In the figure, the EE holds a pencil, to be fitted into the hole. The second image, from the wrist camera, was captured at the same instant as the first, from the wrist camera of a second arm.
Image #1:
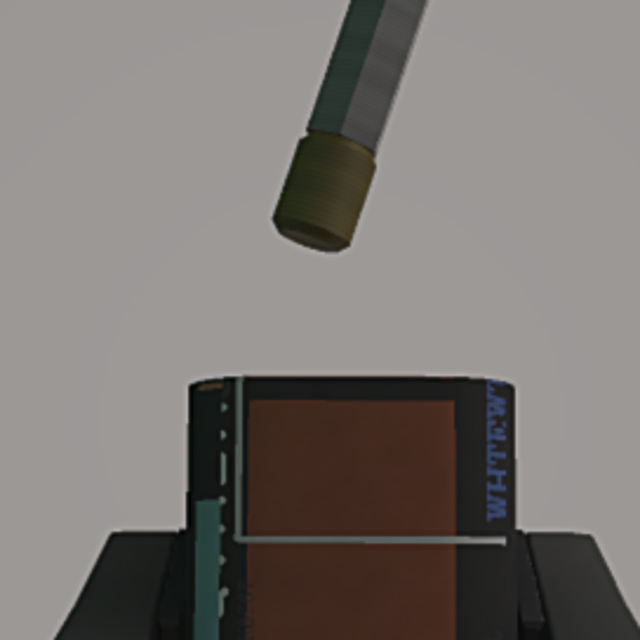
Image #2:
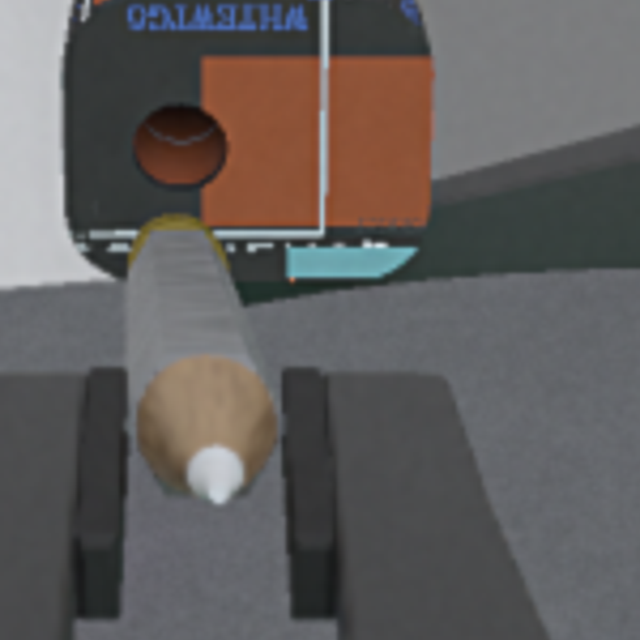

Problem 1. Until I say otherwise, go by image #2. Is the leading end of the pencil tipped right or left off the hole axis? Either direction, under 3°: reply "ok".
ok
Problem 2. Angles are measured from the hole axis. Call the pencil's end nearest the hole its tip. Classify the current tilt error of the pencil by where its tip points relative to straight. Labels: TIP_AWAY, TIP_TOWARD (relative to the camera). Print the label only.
TIP_AWAY
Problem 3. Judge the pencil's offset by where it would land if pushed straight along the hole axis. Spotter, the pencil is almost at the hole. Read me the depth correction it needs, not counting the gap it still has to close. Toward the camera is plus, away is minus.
+4.2 mm
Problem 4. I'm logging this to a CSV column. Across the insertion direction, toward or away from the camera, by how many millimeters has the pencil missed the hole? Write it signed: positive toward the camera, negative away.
-4.2
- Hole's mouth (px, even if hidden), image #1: [346, 408]
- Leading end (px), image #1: [307, 241]
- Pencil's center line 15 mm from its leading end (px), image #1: [352, 110]
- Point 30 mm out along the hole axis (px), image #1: [347, 130]
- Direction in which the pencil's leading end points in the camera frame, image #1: [-0.32, 0.95, -0.07]
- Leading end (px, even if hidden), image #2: [175, 261]
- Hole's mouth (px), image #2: [180, 148]
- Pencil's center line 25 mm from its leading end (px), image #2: [181, 291]
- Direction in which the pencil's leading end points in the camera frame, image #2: [-0.02, -0.04, 1.00]
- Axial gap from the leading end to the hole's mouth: 17.9 mm
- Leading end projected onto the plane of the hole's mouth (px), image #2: [177, 187]
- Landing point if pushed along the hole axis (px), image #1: [306, 409]
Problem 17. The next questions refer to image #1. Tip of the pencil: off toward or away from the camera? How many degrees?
Away, 2.2°
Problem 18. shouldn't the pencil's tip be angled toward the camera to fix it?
yes
